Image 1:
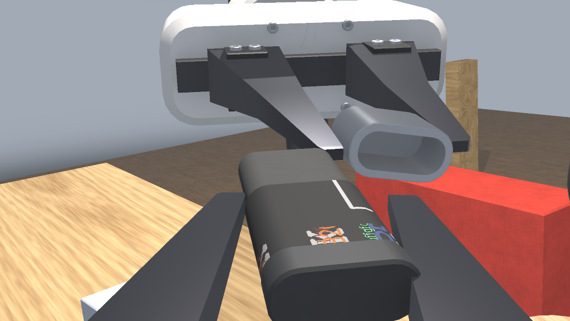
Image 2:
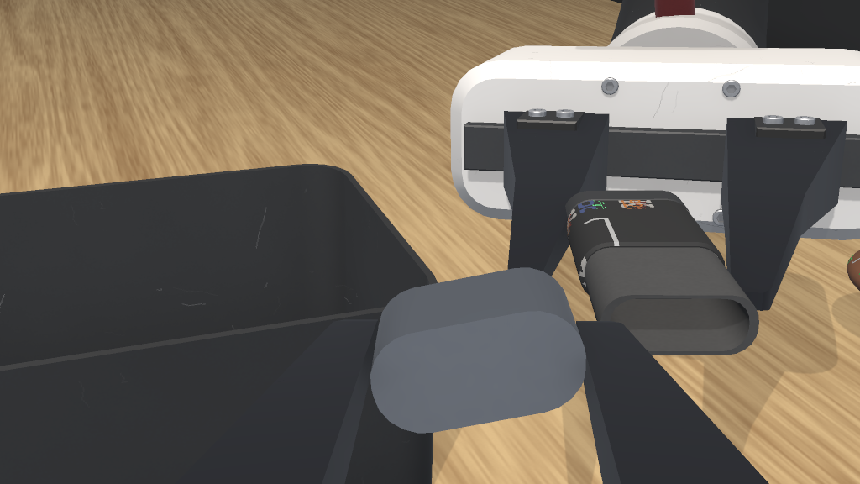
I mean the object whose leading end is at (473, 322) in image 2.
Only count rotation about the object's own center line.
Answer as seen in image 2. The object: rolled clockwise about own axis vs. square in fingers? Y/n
No
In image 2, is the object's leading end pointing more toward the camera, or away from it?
Away
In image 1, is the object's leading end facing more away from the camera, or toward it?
Toward
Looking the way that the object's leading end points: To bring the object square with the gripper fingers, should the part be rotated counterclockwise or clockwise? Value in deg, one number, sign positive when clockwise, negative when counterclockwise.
10.8
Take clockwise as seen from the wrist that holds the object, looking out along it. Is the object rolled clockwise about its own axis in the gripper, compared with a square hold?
No
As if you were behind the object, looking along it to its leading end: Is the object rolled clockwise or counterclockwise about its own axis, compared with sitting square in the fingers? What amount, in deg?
Counterclockwise, 10.8°
